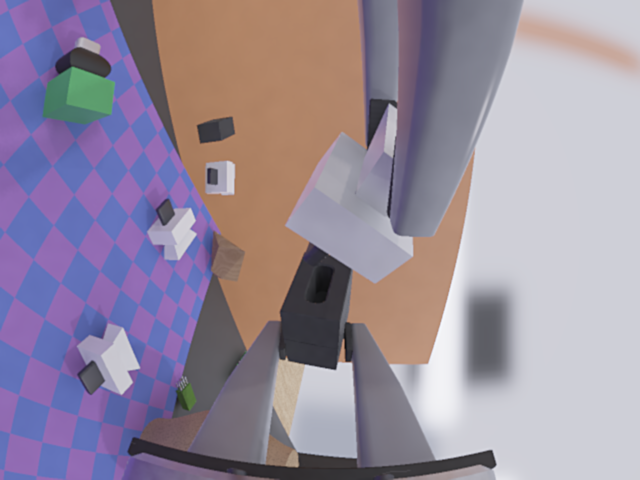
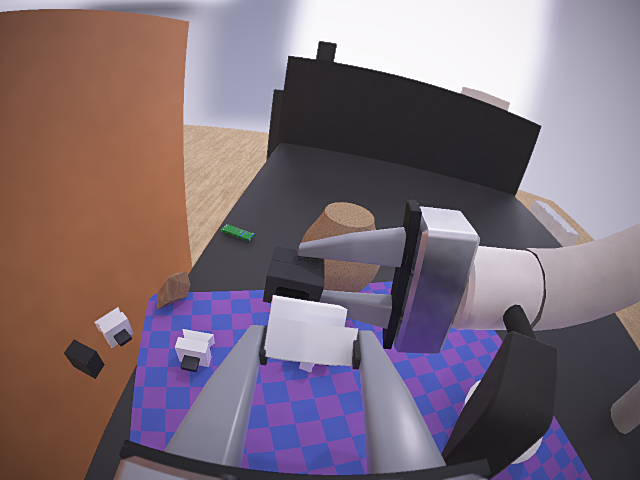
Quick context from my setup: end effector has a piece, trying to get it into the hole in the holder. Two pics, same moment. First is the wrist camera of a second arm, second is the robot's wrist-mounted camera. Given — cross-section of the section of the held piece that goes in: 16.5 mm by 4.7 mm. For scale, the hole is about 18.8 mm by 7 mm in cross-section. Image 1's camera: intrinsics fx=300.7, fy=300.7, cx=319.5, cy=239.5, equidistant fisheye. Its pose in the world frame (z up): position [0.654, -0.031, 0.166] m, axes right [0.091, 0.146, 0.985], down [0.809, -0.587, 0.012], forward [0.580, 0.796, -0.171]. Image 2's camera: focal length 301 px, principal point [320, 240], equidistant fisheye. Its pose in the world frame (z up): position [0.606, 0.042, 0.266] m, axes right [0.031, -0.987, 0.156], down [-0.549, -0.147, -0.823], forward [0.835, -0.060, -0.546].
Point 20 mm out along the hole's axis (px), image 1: [319, 235]

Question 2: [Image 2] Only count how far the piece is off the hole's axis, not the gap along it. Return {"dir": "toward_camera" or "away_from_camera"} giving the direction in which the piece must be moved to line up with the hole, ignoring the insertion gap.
{"dir": "toward_camera"}

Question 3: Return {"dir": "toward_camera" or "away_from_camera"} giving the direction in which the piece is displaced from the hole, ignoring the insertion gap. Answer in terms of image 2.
{"dir": "away_from_camera"}
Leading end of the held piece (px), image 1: [315, 245]
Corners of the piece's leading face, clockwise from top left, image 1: [315, 225], [327, 233], [315, 268], [302, 260]
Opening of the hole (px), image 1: [320, 282]
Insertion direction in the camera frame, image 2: [0.02, -0.47, 0.88]
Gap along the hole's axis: 19.8 mm
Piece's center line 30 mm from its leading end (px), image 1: [381, 176]
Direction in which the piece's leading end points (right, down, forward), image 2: [-0.18, 0.07, 0.98]

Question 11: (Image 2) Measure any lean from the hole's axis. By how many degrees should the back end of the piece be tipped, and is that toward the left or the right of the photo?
7°, toward the left.

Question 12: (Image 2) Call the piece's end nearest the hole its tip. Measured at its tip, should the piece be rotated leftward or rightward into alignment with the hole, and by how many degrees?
Rightward, 7°

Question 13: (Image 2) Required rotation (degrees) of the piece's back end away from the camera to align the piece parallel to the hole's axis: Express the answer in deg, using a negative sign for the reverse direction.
34

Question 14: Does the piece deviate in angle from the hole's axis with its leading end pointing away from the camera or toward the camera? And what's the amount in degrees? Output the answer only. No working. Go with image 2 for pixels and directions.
Away, 34°
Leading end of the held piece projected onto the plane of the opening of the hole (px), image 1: [316, 292]

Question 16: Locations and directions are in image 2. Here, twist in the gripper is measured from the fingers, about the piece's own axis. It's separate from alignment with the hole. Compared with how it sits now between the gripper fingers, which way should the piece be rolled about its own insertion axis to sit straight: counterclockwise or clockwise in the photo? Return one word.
counterclockwise

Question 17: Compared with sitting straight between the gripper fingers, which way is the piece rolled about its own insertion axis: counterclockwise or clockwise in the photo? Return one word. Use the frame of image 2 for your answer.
clockwise
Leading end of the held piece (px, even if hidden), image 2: [298, 321]
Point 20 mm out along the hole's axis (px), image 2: [288, 319]

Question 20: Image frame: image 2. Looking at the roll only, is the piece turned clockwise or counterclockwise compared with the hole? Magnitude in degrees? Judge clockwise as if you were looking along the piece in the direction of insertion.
Counterclockwise, 1°
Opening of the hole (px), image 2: [292, 294]

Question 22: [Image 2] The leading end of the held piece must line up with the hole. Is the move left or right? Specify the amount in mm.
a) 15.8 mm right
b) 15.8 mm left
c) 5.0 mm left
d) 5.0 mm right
c

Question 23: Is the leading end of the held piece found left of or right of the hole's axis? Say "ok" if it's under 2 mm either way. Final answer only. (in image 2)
Right
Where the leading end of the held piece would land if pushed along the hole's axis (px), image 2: [301, 296]
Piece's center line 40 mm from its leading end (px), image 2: [310, 341]

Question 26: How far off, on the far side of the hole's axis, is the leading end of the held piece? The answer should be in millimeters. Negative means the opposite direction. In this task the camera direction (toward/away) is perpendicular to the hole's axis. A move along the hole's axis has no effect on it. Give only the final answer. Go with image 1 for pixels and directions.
-4.9

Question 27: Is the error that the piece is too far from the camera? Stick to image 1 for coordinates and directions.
No
